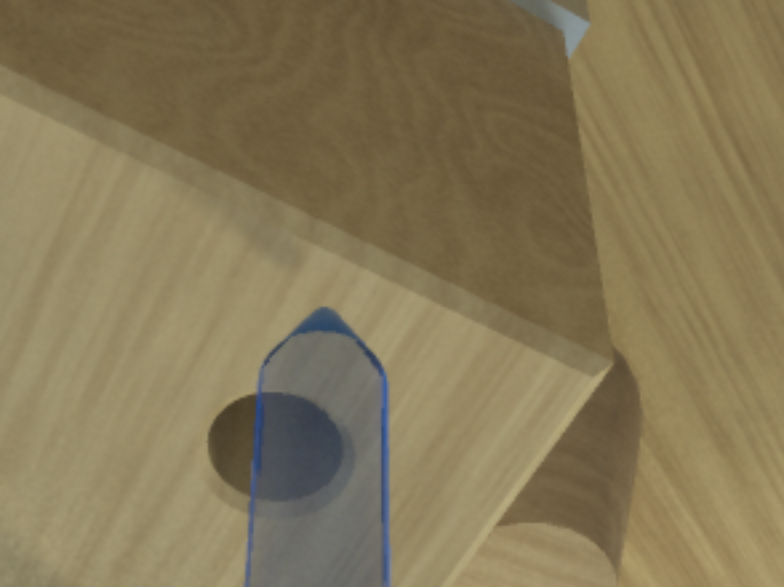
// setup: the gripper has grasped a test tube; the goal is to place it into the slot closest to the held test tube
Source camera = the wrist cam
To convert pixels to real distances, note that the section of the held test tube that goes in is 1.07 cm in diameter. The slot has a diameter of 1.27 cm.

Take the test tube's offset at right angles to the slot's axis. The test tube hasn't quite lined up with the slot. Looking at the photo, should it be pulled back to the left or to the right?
It should be pulled back to the left.
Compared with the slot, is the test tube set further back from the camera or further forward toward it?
Further forward
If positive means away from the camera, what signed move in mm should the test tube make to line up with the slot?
+17 mm
